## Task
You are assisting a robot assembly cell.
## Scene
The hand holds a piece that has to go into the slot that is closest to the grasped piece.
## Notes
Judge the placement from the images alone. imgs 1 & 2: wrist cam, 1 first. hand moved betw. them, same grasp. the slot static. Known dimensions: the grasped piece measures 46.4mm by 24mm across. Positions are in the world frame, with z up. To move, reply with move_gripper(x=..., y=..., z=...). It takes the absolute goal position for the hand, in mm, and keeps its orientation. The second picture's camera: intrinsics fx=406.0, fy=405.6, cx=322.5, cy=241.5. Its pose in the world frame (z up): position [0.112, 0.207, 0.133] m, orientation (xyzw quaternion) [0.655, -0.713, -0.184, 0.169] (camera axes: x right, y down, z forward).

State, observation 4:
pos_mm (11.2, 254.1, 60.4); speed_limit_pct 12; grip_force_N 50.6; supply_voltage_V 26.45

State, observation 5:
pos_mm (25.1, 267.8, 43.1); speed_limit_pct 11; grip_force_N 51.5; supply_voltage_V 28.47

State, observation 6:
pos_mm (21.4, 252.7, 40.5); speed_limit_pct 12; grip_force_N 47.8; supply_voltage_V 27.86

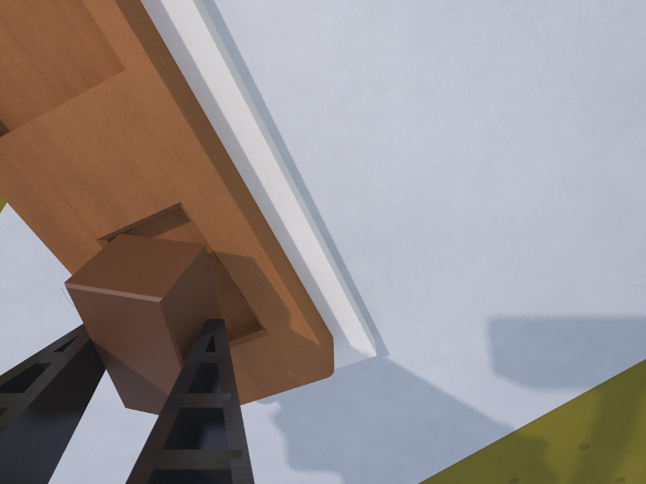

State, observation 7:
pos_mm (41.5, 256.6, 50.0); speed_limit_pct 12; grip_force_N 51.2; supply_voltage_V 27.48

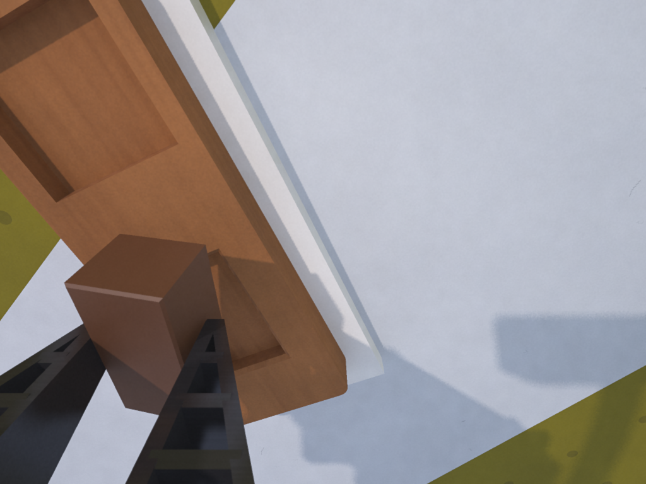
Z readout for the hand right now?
50.0 mm
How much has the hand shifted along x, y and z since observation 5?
(16.4, -11.2, 6.9)
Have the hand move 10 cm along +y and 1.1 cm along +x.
move_gripper(x=52.5, y=356.6, z=50.0)
